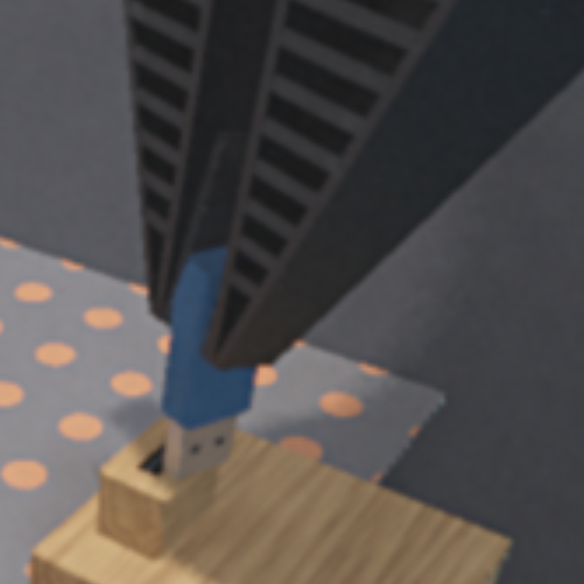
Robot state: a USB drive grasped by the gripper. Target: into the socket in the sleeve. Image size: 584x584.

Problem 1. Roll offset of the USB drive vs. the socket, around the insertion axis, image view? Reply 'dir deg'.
cw 25
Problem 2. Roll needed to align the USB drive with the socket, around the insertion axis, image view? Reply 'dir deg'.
ccw 25
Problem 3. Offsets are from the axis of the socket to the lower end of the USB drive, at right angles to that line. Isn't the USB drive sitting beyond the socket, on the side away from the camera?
No
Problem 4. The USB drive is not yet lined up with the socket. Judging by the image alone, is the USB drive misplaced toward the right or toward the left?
Toward the right
